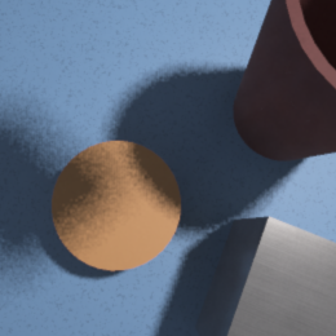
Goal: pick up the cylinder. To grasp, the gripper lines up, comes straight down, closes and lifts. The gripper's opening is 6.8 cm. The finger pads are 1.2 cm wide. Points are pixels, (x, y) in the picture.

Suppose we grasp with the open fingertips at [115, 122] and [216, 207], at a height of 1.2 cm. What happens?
A finger catches its edge, and pushes it aside.
